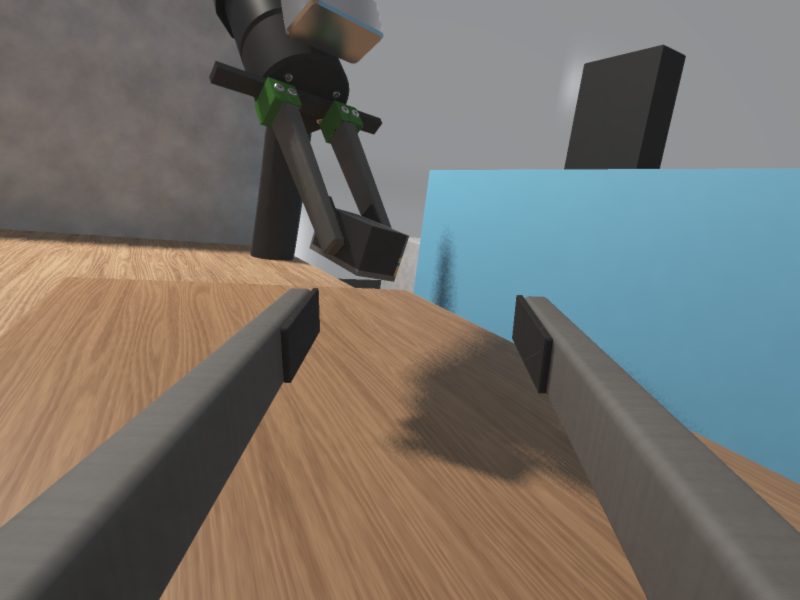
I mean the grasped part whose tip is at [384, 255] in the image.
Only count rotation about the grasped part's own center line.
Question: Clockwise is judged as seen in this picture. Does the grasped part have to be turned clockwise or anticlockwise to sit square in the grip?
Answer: Anticlockwise
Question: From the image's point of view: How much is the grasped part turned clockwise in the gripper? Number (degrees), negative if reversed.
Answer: 5
